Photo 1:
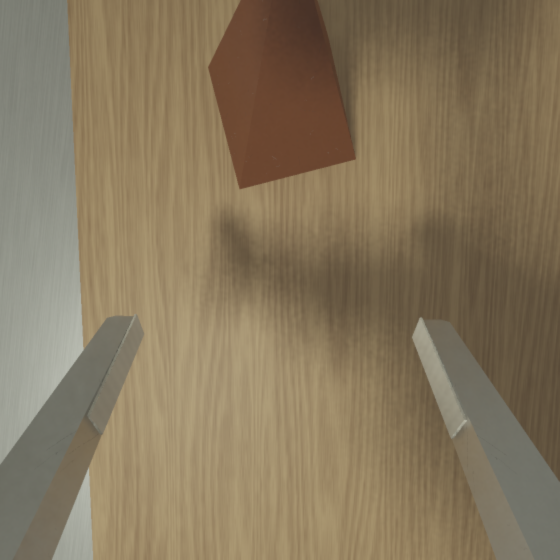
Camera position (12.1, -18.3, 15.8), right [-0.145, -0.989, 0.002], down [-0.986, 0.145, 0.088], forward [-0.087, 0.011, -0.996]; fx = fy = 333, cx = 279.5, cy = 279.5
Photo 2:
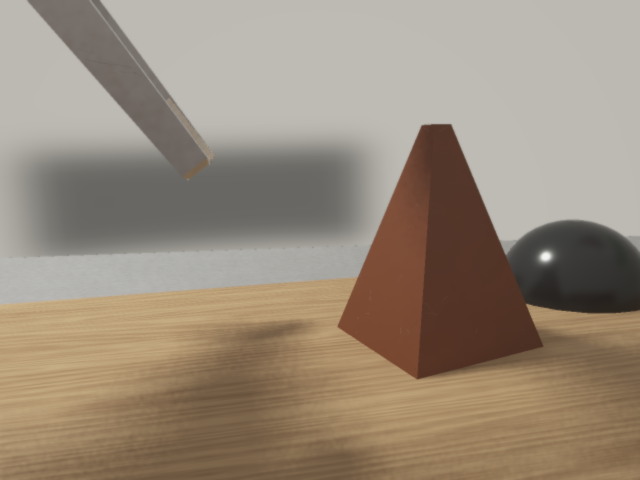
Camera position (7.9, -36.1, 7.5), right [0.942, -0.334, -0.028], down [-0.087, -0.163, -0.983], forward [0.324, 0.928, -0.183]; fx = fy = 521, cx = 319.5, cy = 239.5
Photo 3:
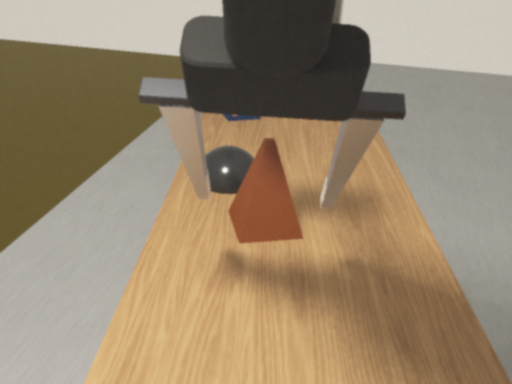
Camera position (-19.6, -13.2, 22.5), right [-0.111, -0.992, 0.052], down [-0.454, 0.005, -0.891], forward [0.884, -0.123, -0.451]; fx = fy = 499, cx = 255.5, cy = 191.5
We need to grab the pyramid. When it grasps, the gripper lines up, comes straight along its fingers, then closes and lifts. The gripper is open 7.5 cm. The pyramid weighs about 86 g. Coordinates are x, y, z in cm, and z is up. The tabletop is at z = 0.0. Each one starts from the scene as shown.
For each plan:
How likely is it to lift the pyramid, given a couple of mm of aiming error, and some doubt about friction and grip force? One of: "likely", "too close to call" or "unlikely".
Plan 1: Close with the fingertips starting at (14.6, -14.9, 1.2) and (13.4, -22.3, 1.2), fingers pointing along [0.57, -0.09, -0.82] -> unlikely
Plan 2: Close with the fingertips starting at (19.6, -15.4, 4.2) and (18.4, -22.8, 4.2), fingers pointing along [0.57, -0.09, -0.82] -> likely
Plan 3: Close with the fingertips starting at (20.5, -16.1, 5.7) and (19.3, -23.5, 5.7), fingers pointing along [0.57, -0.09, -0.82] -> too close to call
